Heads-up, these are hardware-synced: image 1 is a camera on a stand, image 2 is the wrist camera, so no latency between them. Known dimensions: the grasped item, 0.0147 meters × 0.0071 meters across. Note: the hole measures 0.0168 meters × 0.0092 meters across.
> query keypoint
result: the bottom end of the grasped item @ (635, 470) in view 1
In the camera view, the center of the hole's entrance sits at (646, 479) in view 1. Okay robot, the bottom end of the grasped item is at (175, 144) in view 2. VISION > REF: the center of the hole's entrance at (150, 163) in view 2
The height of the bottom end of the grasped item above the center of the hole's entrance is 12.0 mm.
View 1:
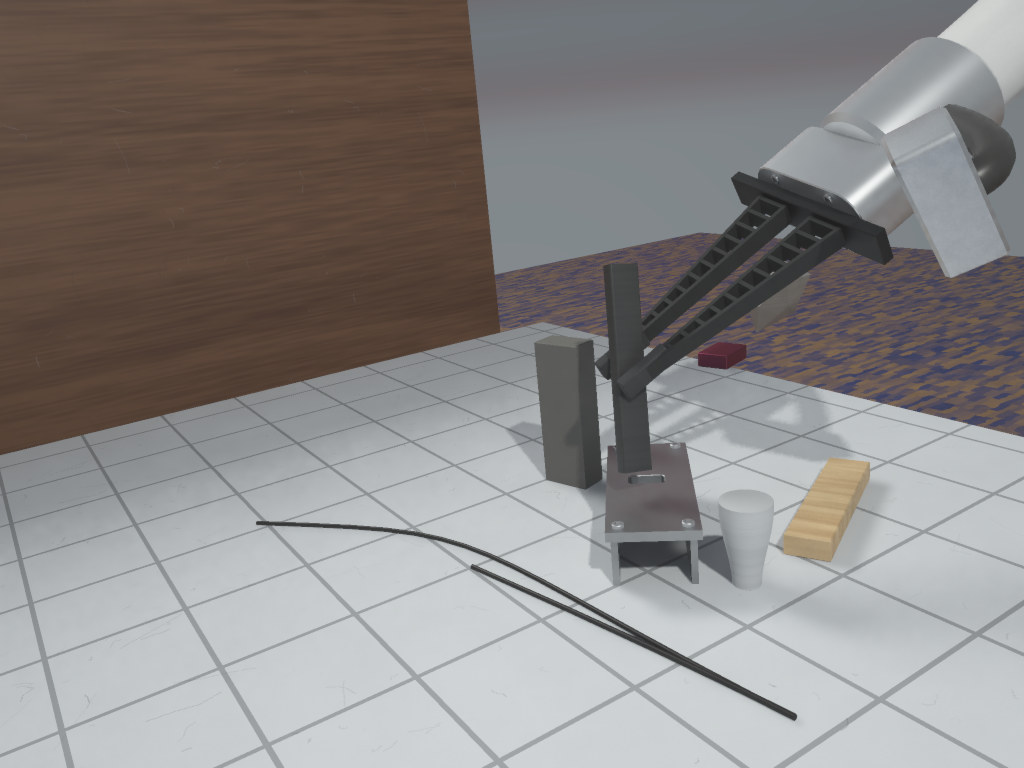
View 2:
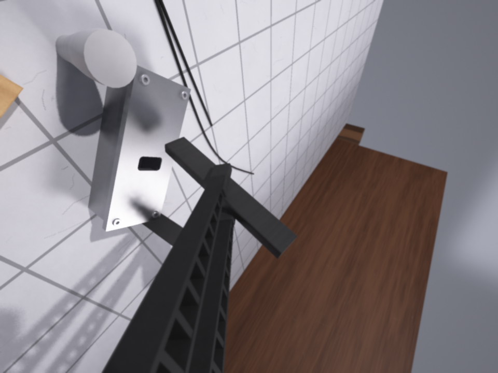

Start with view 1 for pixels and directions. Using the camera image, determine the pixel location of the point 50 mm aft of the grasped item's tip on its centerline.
(627, 361)
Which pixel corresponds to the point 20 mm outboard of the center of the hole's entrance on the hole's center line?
(644, 439)
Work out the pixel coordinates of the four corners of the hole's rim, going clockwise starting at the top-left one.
(628, 475), (663, 474), (664, 482), (628, 483)
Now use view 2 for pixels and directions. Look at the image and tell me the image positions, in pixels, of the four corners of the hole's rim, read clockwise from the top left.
(140, 156), (162, 157), (159, 170), (137, 170)
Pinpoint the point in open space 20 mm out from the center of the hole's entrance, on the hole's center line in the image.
(170, 174)
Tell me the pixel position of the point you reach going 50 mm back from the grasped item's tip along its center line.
(228, 193)
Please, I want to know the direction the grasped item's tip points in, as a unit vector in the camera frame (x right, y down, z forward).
[-0.72, -0.62, 0.33]
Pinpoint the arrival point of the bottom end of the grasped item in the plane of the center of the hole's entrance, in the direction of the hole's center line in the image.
(162, 138)
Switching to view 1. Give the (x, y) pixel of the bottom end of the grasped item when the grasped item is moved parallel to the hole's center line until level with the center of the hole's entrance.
(636, 495)
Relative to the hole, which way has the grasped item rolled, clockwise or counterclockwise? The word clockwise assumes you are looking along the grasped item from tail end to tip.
Counterclockwise
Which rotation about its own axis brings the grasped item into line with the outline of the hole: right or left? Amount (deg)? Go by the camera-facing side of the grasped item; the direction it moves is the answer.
Left, 31°
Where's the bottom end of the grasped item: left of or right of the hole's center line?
Left
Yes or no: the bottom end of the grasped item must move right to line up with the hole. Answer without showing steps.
Yes
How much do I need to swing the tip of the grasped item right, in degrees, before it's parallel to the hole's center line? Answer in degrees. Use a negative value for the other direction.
-1
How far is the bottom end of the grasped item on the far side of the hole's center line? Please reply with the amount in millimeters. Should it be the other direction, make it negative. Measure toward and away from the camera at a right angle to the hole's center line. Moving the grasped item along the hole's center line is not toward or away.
-17.7
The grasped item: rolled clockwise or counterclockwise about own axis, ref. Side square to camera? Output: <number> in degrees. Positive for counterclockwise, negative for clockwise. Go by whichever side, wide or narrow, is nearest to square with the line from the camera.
31
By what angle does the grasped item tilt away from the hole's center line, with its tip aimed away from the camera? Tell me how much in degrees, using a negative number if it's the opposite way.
-15
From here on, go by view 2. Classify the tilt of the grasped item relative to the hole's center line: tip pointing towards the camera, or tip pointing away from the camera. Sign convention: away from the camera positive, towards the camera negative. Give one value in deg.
-6
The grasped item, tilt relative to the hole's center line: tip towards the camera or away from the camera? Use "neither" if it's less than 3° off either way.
Towards
